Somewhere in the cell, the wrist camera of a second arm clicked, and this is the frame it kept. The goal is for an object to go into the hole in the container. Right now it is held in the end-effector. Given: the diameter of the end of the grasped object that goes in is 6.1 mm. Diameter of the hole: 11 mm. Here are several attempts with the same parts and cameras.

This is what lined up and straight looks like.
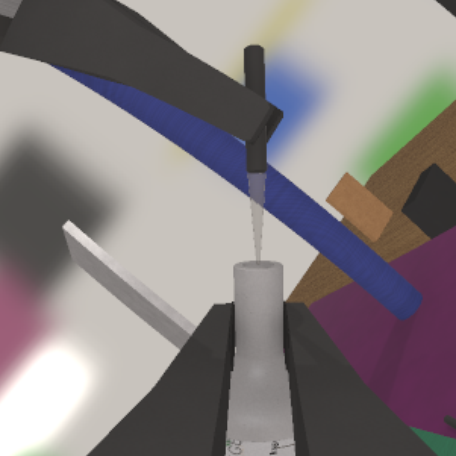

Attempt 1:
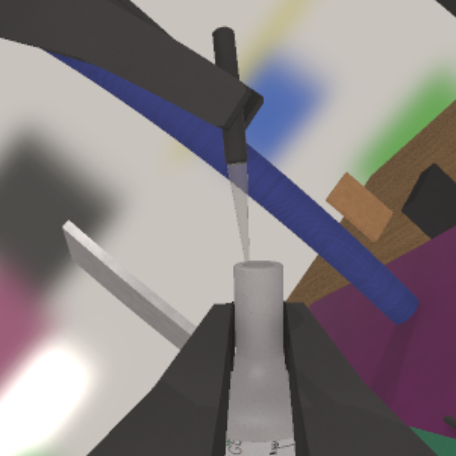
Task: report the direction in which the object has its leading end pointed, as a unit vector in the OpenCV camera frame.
[0.10, 0.98, 0.17]

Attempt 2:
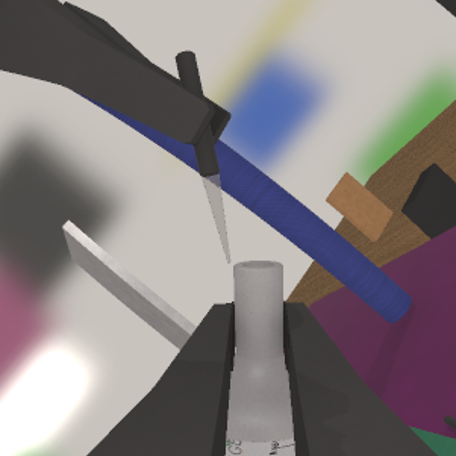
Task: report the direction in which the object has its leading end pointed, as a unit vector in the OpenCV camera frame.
[0.20, 0.95, 0.24]

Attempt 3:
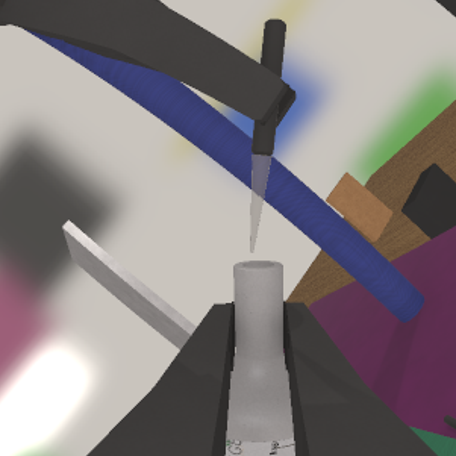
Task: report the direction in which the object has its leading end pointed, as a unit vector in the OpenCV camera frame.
[-0.10, 0.96, 0.25]

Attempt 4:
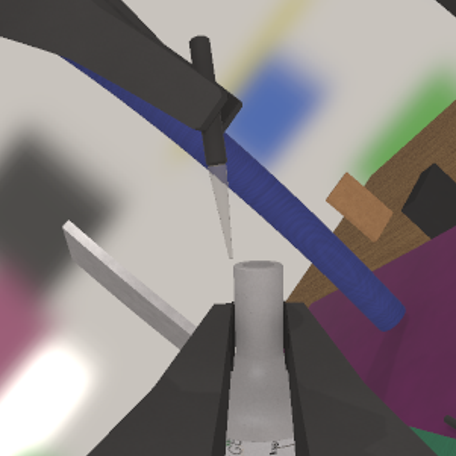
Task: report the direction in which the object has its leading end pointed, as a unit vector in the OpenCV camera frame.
[0.14, 0.97, 0.19]

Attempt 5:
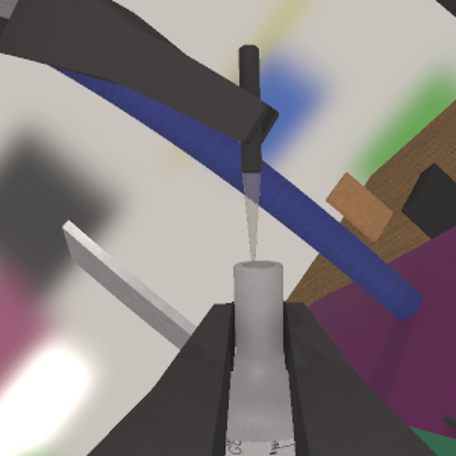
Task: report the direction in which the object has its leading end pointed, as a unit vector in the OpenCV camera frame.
[0.02, 0.98, 0.20]

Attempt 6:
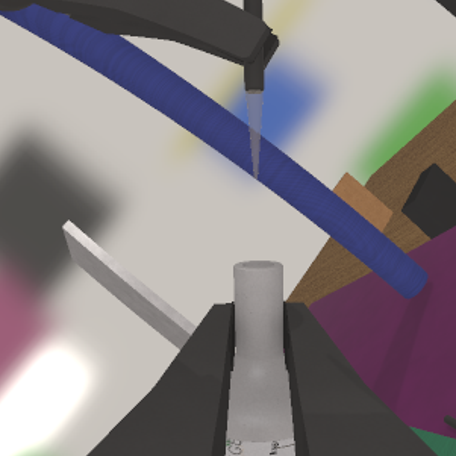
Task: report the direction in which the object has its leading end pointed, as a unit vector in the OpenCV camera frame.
[0.02, 0.98, 0.20]

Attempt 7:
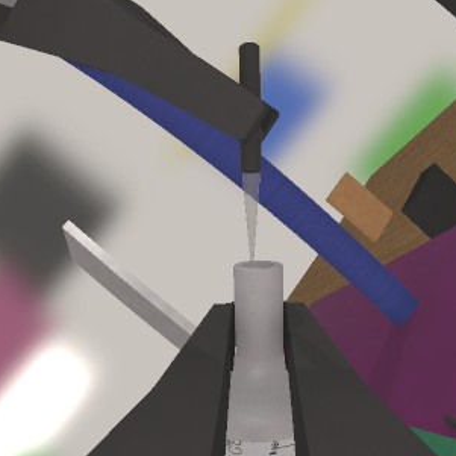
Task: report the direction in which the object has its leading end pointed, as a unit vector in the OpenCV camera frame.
[0.01, 0.96, 0.29]
